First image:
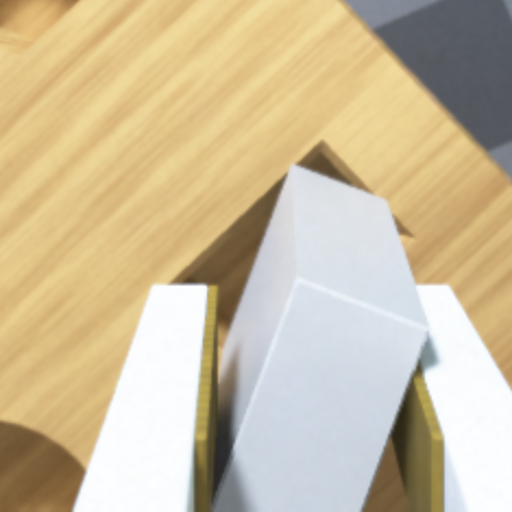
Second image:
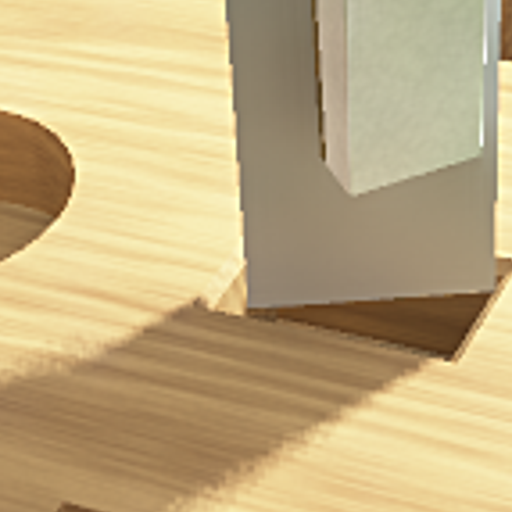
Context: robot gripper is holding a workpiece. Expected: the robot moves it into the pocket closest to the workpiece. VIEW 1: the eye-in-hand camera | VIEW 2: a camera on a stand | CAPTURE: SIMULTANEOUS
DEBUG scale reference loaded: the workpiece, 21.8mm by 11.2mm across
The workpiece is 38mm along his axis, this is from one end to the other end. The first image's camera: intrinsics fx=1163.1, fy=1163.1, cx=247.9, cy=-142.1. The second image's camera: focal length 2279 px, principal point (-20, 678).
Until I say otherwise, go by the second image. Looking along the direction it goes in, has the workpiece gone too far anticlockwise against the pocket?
Yes
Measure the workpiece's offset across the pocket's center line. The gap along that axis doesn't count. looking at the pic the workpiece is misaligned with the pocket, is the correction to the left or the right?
to the left
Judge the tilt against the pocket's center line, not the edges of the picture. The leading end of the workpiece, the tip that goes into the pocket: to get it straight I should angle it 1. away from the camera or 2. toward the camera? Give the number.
1
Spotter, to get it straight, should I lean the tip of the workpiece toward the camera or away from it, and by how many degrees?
Away from the camera, 2°
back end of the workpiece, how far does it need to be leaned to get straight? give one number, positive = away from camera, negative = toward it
-2°
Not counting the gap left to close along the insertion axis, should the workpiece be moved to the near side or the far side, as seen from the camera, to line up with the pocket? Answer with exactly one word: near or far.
far
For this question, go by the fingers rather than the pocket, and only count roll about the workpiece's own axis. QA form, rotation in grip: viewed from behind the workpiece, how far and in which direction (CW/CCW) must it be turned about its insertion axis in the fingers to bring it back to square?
21° CCW
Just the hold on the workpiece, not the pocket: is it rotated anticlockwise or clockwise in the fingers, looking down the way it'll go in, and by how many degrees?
Clockwise, 21°
